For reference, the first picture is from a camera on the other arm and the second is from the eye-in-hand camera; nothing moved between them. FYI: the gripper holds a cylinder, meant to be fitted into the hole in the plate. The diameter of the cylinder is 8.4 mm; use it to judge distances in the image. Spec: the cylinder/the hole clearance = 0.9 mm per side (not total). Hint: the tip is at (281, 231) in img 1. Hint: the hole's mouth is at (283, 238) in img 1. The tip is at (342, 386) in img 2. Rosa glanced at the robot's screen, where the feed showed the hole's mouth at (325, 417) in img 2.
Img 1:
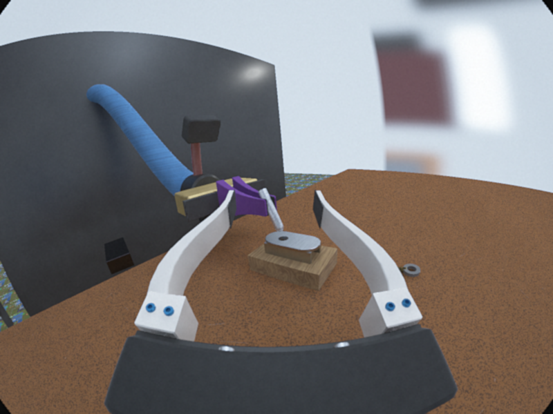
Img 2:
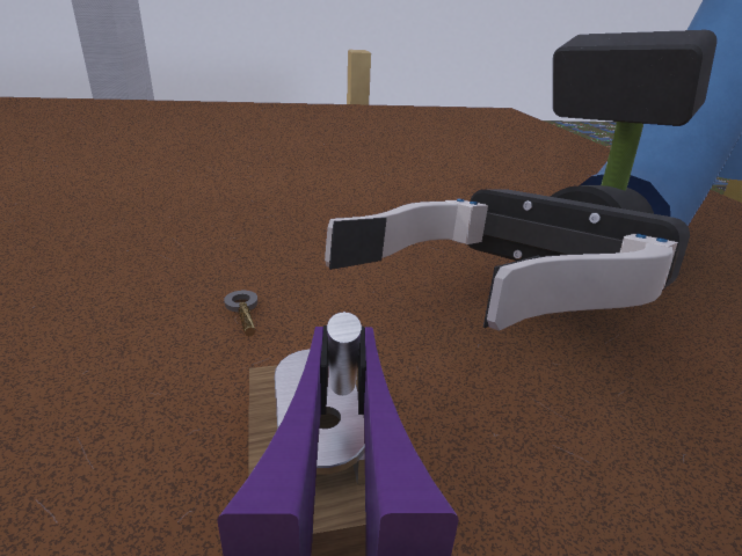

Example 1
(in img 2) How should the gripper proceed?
Tilt the cylinder's back end 28.7° further from the camera, pivoting on its tip. Move the cylinder 5.5 mm to the left and 2.9 mm nearer to the camera. Then slide it straight in.
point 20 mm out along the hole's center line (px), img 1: (281, 219)
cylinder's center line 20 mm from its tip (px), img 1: (272, 212)
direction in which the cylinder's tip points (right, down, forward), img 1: [0.42, 0.90, -0.06]
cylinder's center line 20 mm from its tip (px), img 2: (343, 363)
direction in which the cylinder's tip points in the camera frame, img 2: [-0.06, 0.54, 0.84]
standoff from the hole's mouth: 10.7 mm
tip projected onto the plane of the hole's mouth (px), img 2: (342, 410)
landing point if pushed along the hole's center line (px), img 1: (281, 241)

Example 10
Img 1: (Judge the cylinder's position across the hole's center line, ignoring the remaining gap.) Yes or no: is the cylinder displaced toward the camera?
Yes

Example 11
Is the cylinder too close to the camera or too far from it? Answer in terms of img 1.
Too close

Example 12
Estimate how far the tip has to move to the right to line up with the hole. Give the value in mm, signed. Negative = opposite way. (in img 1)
+1.6

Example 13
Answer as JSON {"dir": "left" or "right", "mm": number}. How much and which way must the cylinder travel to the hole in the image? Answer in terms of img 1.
{"dir": "right", "mm": 1.6}
